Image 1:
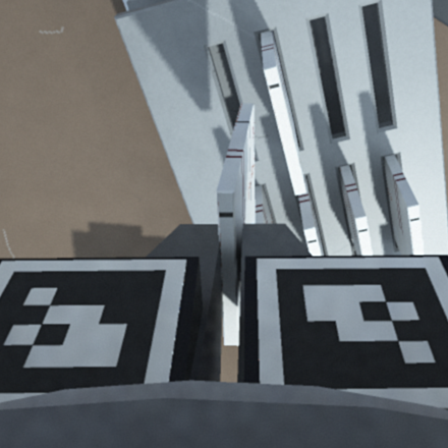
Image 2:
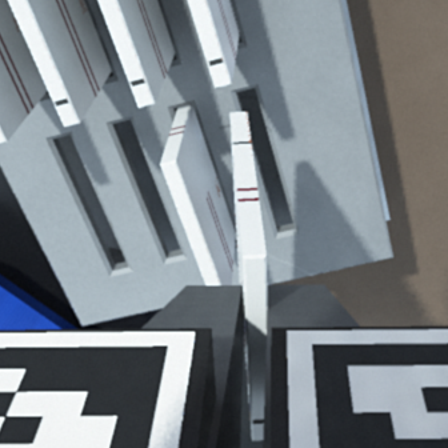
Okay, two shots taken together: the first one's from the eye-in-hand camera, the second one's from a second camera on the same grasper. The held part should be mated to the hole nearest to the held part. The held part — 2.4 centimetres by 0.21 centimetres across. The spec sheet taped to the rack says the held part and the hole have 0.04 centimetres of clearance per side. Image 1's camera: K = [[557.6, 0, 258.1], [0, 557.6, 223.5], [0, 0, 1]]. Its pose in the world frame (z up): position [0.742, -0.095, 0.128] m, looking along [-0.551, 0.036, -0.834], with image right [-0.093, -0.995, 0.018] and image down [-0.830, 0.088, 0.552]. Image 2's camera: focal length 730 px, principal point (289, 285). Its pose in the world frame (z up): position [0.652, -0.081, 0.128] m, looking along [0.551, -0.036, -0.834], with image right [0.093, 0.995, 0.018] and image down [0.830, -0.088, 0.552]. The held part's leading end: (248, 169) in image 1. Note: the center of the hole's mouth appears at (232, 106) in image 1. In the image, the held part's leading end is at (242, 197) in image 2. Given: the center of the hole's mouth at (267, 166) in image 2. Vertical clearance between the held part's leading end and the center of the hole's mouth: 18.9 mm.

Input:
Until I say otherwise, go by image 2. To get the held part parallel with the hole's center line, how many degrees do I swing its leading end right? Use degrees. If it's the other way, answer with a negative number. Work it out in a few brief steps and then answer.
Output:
Leading end at (242, 197)
30 mm back along its center line: (257, 344)
If it were straight, that would be at (231, 334)
The difference has a component of 25.8 px right
At about 10.09 px/mm, that's 25.8 / 10.09 = 2.6 mm
Its tail end leans asin(2.6 / 30) = 5° that way, so its leading end points left
Answer: +5
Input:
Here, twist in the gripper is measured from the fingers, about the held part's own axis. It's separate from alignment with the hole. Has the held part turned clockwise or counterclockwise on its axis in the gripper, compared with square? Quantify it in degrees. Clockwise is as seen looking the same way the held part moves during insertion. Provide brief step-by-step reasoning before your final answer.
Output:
Across its leading end, its midline runs from (234, 197) to (250, 196)
Square in the fingers, that would run from (234, 197) to (250, 196)
So it's rolled about 0°
Answer: 0°
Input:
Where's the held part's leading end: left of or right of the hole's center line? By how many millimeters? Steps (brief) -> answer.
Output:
Leading end at (242, 197), hole at (267, 166)
Gap along the axis ≈ 18.9 mm
Pushed straight in, it lands at (246, 141)
Its miss has a component of 21.4 px left
Scale that way ≈ 6.42 px/mm
Offset = 21.4 / 6.42 = 3.3 mm
Answer: Left, 3.3 mm
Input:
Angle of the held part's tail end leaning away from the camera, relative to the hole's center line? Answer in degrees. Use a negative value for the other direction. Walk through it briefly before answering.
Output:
If it were straight, the held part would be seen about 27° from end-on
It's seen about 29° from end-on
Its tail end leans 29 - 27 = 2° farther from the camera, so its leading end points closer to the camera
Answer: +2
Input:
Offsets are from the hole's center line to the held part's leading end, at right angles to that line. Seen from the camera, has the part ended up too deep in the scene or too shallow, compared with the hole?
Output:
Too shallow
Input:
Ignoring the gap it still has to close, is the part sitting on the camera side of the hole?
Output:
Yes
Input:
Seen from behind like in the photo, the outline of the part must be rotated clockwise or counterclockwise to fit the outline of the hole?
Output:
counterclockwise
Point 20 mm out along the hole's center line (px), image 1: (230, 150)
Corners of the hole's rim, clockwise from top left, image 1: (207, 47), (222, 43), (255, 158), (241, 161)
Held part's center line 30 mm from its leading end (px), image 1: (230, 266)
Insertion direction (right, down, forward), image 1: [-0.02, -0.55, 0.83]
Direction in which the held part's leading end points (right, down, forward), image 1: [0.06, -0.51, 0.86]
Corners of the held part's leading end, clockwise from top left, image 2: (229, 111), (246, 111), (253, 270), (238, 271)
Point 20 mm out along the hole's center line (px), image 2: (266, 228)
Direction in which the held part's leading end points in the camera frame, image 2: [-0.10, -0.59, 0.80]
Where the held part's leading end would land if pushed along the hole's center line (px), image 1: (248, 125)
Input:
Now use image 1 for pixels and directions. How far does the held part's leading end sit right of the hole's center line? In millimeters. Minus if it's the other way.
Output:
+3.2
